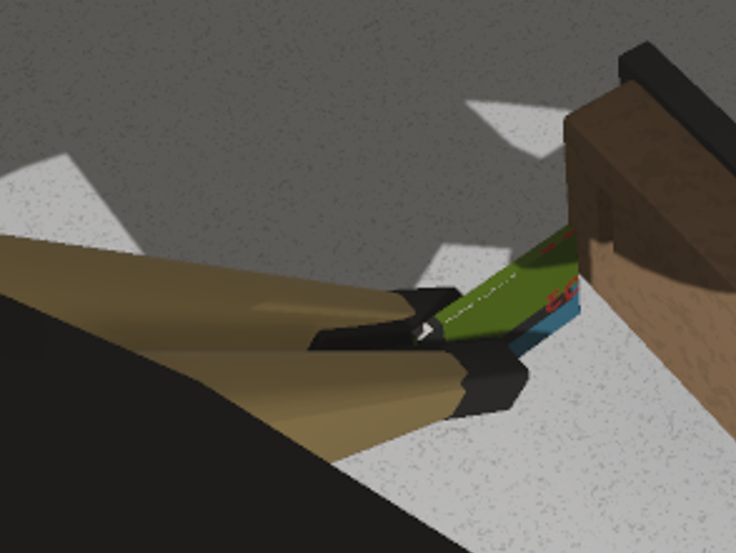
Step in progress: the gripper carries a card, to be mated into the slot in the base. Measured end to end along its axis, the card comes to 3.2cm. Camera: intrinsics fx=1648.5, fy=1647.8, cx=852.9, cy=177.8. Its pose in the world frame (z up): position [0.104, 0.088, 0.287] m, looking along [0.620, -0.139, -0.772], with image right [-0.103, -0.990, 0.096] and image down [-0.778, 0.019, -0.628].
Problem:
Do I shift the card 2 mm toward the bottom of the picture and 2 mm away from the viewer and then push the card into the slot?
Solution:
Not yet. That move goes the wrong way. Tilt the card's tail end 3 degrees toward the top of the picture and 3 degrees away from the viewer, pivoting on its leading end. Move the card 2 mm toward the top of the picture and 2 mm away from the viewer. Then guide it straight in.

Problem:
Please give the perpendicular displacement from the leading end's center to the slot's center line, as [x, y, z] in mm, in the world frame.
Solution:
[2.2, 1.6, -0.5]

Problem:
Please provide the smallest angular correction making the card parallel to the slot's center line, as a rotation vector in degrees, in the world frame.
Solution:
[0, 0, -4]

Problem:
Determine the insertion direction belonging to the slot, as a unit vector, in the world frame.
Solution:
[0.59, -0.81, 0.00]
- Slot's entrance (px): (606, 236)
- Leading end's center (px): (575, 269)
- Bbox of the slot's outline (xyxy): [597, 182, 614, 287]
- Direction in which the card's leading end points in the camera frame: [0.69, -0.52, 0.51]
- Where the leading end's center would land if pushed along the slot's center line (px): (615, 244)
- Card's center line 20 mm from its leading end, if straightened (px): (476, 330)
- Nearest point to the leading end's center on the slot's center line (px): (565, 261)
